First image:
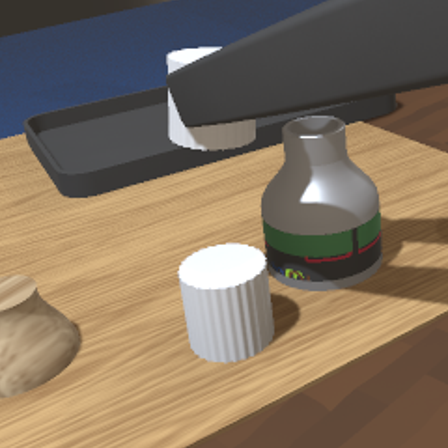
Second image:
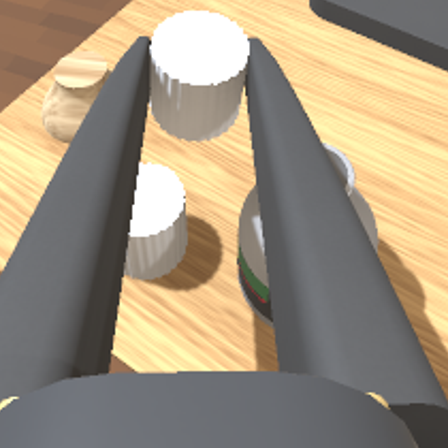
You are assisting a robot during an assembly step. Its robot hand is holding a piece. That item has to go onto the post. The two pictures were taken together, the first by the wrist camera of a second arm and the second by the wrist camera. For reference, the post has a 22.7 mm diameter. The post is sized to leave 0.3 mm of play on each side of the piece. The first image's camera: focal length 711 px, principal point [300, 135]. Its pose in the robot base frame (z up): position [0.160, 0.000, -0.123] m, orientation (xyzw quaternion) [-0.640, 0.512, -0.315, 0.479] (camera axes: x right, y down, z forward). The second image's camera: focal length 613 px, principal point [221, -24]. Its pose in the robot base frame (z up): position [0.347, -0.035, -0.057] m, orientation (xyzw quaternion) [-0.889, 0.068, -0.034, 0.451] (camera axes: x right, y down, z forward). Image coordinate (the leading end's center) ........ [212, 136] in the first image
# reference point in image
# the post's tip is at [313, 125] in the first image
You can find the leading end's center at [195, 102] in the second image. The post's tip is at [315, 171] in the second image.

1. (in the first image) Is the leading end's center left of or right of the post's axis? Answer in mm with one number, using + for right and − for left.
-34.5
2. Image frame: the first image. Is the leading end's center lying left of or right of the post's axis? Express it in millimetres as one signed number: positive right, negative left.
-34.5
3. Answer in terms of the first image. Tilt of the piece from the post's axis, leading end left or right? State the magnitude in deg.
7.2° left
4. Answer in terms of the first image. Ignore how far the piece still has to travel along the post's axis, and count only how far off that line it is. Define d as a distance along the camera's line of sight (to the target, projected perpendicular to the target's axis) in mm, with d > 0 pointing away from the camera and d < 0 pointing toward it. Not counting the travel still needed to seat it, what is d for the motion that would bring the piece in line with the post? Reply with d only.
21.5
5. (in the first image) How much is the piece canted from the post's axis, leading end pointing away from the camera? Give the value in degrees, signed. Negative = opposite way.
-1.7
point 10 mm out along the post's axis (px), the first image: [311, 99]
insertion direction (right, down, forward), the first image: [0.09, 0.94, 0.34]
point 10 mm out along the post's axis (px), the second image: [319, 149]
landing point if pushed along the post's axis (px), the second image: [195, 119]
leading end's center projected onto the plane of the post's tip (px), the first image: [215, 158]
